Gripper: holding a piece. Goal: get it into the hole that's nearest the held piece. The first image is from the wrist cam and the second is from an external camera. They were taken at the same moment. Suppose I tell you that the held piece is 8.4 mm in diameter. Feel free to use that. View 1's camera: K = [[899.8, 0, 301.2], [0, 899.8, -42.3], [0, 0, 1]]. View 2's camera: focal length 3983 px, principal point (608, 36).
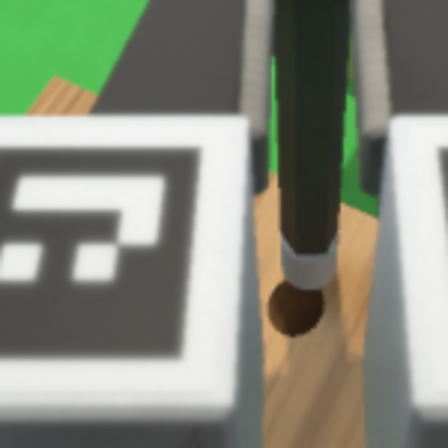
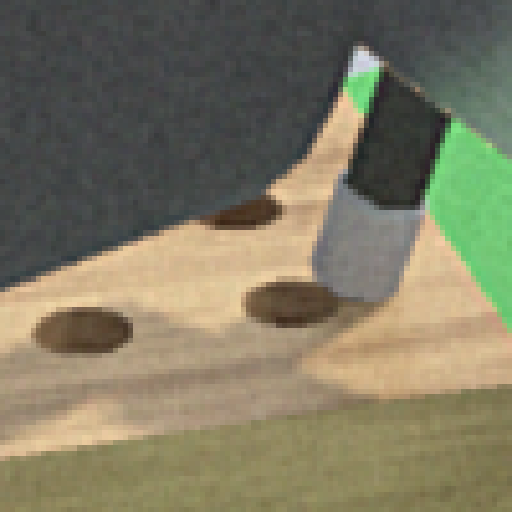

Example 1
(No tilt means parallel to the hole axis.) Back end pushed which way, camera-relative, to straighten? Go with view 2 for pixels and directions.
Away from the camera.
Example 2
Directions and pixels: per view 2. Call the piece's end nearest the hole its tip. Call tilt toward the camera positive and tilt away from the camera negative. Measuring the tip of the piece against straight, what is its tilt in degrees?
-7°
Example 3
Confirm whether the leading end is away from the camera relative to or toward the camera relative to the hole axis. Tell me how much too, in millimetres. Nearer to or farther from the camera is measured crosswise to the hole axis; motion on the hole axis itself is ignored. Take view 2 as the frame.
Away, 2.3 mm
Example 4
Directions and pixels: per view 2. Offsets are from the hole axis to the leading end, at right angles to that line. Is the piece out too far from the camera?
Yes
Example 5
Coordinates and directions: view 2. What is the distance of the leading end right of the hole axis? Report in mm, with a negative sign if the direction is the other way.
5.3
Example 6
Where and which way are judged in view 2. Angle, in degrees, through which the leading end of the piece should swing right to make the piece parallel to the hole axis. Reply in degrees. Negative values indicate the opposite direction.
15
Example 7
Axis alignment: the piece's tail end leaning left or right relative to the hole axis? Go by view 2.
Right
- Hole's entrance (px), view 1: (295, 305)
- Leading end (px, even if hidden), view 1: (309, 266)
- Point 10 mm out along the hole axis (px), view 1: (276, 282)
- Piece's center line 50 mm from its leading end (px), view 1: (311, 56)
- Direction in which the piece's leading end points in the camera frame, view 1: [0.00, 0.71, 0.71]
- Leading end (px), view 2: (352, 281)
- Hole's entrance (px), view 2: (291, 303)
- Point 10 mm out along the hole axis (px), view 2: (292, 202)
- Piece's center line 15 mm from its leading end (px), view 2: (398, 144)
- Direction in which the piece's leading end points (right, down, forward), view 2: [-0.30, 0.82, 0.48]
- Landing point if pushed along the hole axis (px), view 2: (351, 291)
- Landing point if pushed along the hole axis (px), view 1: (310, 268)
